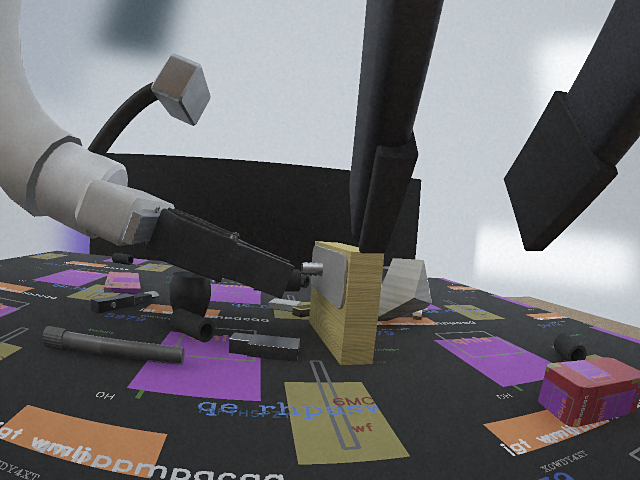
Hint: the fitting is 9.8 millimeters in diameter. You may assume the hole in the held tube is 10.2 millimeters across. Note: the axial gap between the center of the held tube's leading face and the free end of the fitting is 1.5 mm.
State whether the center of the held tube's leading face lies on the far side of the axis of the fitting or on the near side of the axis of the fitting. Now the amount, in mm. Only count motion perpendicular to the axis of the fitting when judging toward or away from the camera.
Unclear from this view: somewhere between 3 mm to the near side and 13 mm to the far side. A closer look or another angle would help.
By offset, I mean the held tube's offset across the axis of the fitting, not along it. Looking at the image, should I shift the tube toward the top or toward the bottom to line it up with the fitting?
Shift it toward the top of the image.
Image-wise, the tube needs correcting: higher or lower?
Higher
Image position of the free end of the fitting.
(301,268)
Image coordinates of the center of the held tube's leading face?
(298,280)
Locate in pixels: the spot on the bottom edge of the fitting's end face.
(301,273)
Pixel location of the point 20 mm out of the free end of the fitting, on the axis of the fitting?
(273,266)
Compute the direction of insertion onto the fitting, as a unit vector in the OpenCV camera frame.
[0.97, 0.07, 0.23]
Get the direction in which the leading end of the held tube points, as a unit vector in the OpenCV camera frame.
[0.96, 0.05, 0.28]
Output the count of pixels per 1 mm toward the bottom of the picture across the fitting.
1.4
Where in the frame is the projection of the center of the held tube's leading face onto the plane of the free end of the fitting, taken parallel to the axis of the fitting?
(301,280)
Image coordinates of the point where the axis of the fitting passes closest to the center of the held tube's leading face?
(299,268)
